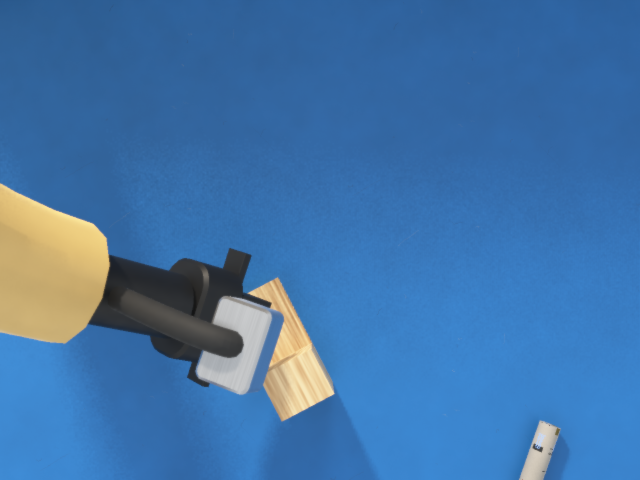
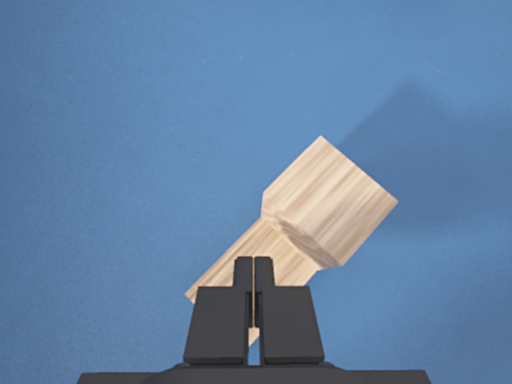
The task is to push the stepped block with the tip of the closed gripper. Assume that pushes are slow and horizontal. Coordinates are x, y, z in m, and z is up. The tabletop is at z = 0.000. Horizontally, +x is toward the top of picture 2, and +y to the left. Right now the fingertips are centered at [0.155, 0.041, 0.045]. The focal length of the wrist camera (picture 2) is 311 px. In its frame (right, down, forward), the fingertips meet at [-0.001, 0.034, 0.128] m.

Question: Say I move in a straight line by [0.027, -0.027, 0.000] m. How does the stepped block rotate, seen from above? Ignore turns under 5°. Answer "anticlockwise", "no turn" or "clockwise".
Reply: no turn
